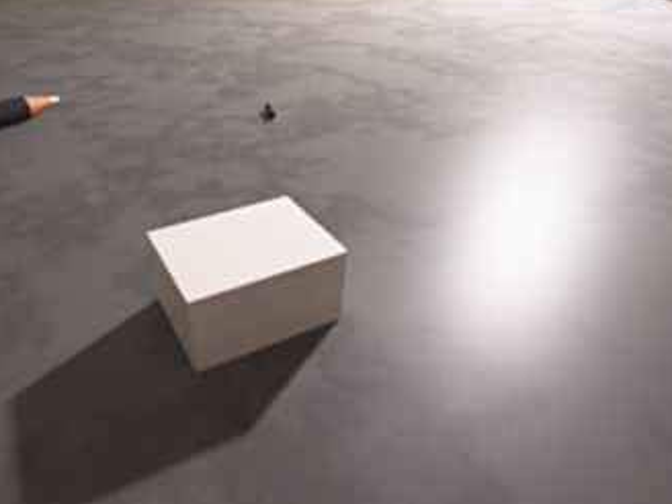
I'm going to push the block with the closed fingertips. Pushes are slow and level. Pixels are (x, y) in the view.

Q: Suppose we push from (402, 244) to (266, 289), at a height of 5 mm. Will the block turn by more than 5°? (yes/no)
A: no
